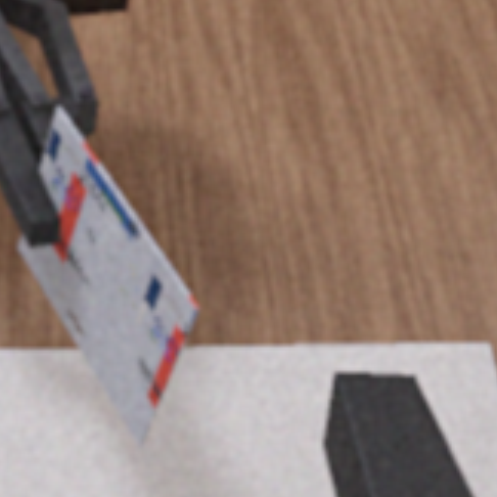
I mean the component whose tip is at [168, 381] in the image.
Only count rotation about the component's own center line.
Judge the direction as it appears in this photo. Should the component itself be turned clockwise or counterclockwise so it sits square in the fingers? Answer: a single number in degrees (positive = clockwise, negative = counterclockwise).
-9
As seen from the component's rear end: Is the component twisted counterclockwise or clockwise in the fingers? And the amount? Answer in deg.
counterclockwise, 9°
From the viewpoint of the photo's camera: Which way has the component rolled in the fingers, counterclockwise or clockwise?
clockwise
